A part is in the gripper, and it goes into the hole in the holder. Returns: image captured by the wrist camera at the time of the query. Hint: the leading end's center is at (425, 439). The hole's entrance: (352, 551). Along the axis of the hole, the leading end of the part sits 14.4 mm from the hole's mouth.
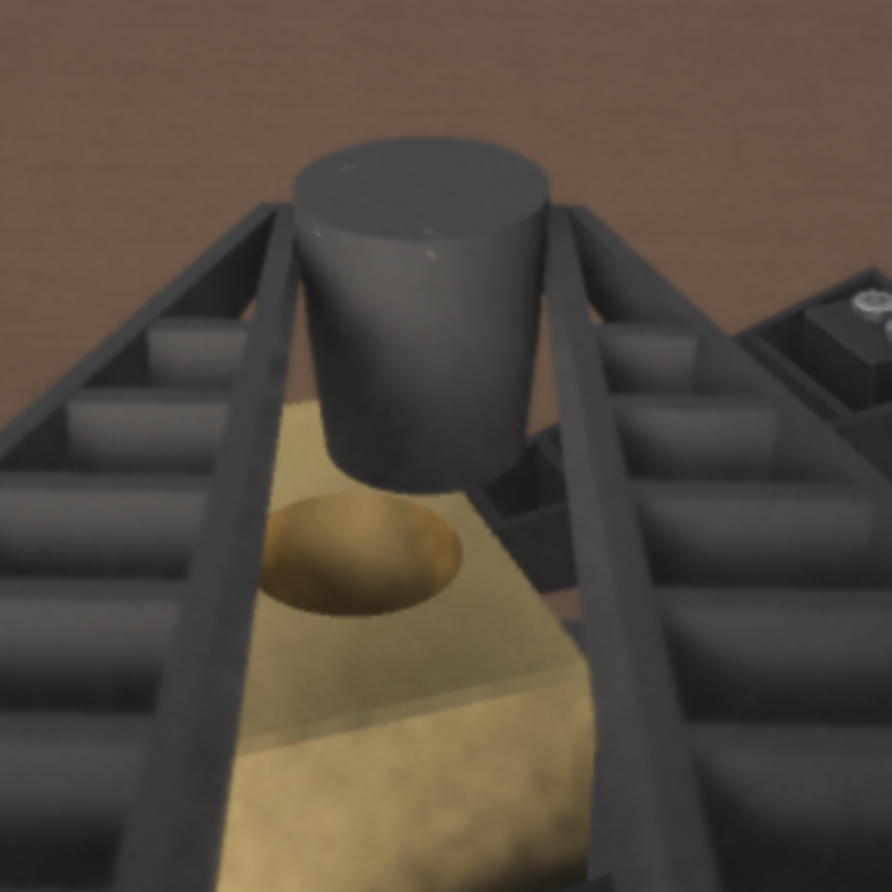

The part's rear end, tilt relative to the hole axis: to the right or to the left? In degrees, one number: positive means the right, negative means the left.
-1

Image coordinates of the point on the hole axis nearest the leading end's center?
(351, 415)

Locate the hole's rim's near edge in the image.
(350, 617)

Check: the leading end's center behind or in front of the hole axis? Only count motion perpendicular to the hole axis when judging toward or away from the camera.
In front

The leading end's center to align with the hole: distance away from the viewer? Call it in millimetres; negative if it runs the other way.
4.2

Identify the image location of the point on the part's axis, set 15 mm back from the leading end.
(423, 287)

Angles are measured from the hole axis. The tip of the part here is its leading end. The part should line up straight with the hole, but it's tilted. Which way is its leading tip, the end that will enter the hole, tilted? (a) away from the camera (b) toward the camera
a

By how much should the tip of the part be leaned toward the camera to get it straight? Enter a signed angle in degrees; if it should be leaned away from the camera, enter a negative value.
2°

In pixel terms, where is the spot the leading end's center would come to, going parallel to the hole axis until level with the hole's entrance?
(423, 577)
